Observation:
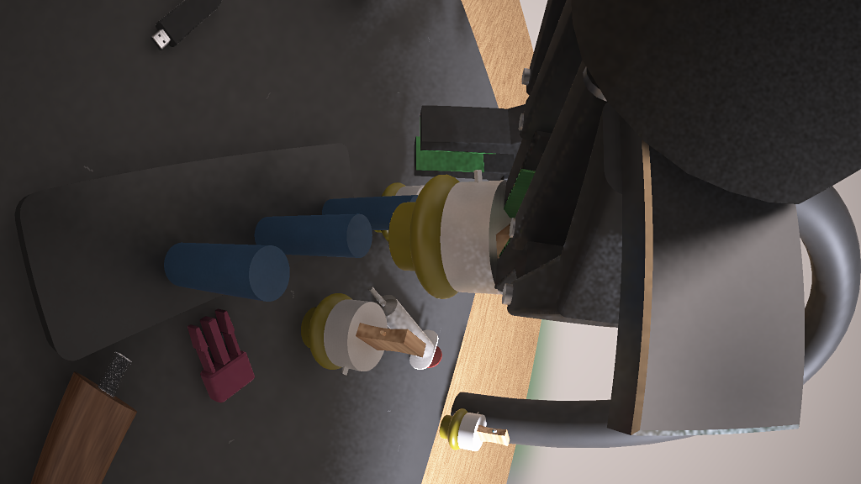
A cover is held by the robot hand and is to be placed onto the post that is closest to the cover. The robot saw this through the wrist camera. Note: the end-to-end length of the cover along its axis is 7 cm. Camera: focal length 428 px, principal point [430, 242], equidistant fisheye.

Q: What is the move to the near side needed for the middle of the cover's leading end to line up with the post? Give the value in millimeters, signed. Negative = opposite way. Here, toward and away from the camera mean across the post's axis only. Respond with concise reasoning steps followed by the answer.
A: Leading end at [405, 236], post at [359, 235]
Gap along the axis ≈ 21.9 mm
Pushed straight on, it lands at [359, 235]
Its miss has a component of 0.0 px to the near side
Scale that way ≈ 1.41 px/mm
Offset = 0.0 / 1.41 = 0.0 mm
Answer: 0.0
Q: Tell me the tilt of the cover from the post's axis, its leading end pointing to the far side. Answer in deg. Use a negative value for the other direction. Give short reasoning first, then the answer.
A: Leading end at [405, 236]
30 mm back along its center line: [479, 237]
If it were straight, that would be at [479, 237]
The difference has a component of 0.0 px to the near side
At about 0.95 px/mm, that's 0.0 / 0.95 = 0.0 mm
Its tail end leans asin(0.0 / 30) = 0° that way
Answer: 0
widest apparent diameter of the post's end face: 44 px
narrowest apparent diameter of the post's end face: 25 px
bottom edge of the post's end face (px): [359, 257]
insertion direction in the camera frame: [-0.90, -0.02, 0.44]
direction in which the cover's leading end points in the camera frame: [-0.90, -0.02, 0.44]
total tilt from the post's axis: 0°
